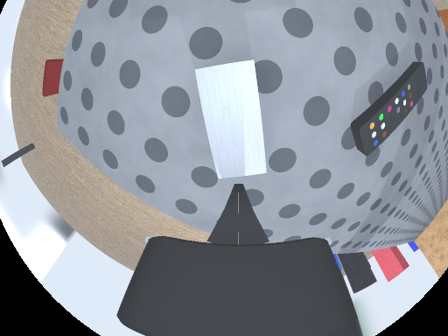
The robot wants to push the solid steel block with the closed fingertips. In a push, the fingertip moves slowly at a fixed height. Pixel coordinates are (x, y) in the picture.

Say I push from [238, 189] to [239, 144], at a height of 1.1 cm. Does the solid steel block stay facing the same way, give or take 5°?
Yes
